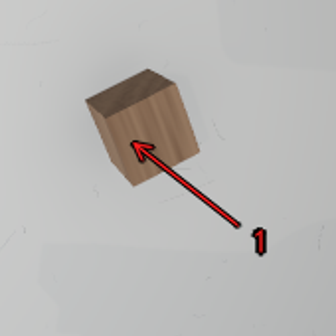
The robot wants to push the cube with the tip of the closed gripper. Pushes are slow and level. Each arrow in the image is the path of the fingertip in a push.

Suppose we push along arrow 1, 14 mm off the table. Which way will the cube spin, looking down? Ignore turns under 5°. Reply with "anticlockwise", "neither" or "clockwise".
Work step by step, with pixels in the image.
The push goes from (237, 225) to (134, 143).
In the image, it goes mostly left.
The center of mass is at (141, 125).
The push's line passes below the center of mass.
Pushing left, below the center of mass, turns it clockwise.
Answer: clockwise
